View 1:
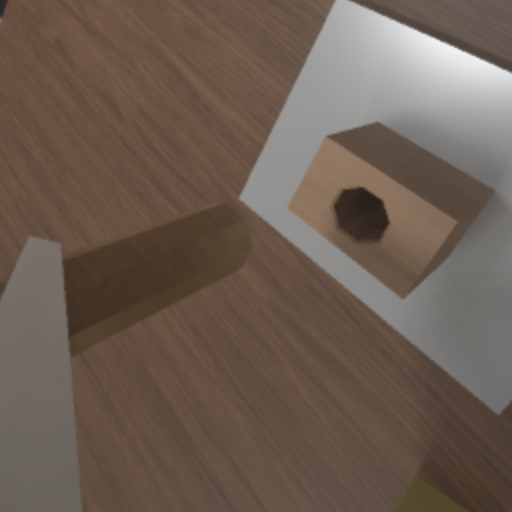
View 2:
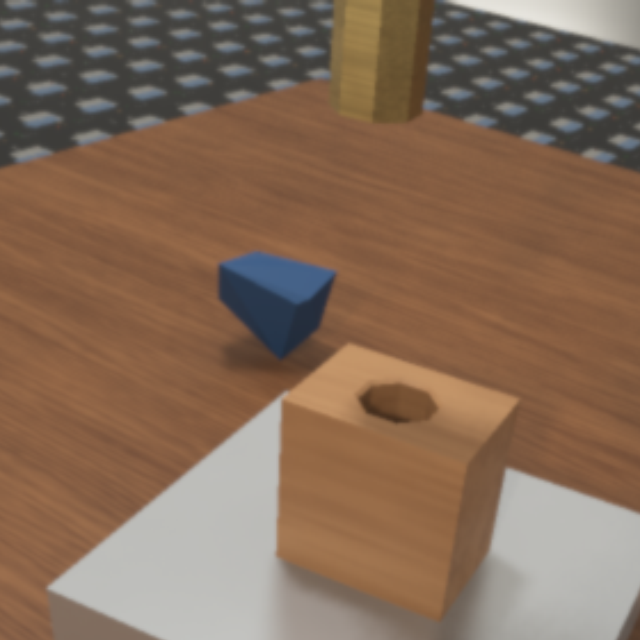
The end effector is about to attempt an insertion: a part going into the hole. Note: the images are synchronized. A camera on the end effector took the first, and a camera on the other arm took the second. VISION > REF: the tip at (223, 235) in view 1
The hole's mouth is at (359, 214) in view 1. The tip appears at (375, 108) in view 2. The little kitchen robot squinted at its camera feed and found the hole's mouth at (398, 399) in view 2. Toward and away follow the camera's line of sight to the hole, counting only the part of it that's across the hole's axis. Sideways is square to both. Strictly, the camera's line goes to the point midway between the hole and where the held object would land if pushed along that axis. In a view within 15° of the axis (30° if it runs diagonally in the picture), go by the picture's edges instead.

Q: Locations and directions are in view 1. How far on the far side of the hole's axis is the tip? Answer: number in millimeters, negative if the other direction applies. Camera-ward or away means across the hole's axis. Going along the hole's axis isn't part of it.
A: 6
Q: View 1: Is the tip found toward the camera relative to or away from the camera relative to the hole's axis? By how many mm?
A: away, 6 mm
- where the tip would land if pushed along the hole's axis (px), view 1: (328, 190)
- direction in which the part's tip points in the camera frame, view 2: [-0.10, 0.78, 0.62]
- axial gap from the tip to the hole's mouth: 64 mm
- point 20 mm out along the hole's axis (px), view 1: (333, 228)
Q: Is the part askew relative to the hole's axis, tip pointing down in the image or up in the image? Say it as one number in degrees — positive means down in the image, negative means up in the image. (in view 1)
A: 0
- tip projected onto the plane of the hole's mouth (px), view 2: (352, 382)
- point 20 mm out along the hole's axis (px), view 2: (407, 324)
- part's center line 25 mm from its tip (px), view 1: (163, 261)
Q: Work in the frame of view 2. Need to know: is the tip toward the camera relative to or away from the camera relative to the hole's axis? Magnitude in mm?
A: away, 6 mm
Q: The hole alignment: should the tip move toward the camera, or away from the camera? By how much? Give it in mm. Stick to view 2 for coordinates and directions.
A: toward, 6 mm
